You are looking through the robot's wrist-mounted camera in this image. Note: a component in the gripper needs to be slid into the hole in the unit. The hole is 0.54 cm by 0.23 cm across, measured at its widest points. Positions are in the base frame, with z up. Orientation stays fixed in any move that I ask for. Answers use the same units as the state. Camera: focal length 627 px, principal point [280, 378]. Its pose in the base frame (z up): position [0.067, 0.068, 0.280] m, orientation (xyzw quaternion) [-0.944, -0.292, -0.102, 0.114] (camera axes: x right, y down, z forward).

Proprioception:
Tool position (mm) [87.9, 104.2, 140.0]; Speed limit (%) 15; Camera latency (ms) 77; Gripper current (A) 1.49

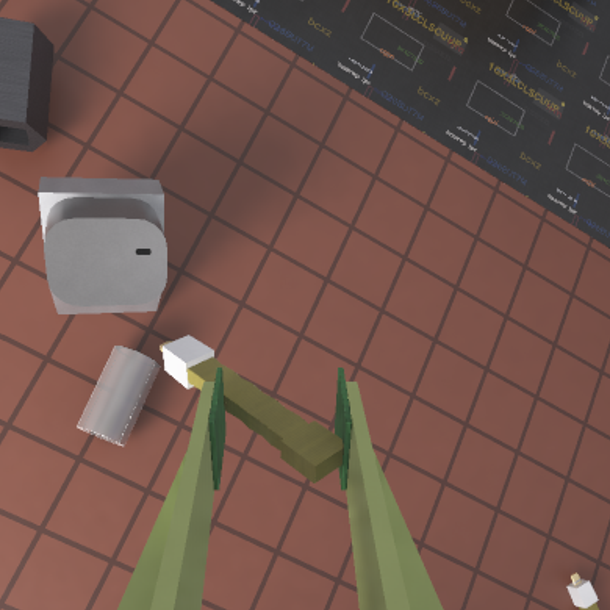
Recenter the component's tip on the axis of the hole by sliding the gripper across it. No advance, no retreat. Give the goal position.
[86.8, 104.7, 141.0]
